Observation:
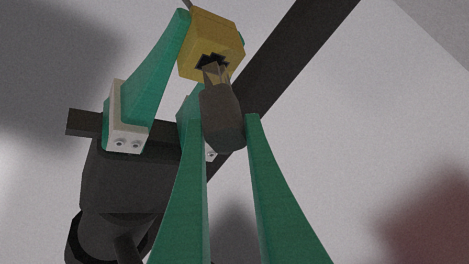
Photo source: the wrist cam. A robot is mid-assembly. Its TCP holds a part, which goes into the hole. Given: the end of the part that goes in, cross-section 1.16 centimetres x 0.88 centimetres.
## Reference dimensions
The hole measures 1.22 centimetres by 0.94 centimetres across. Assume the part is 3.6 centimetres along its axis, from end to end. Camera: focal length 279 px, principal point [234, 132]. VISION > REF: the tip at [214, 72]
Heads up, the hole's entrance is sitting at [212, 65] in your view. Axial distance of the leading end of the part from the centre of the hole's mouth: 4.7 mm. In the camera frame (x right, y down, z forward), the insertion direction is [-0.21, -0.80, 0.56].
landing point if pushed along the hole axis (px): [212, 65]
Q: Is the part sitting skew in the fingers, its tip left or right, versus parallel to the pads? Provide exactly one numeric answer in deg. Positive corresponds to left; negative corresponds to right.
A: +4.2
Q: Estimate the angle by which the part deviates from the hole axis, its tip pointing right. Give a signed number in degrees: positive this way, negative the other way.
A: +2.8
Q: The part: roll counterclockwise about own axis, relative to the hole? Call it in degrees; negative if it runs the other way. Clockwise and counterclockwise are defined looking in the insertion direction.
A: -39.0
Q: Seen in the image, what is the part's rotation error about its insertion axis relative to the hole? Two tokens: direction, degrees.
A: clockwise 39.0
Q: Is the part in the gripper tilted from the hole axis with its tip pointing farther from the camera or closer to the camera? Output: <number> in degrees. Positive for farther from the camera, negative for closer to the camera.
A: -1.2
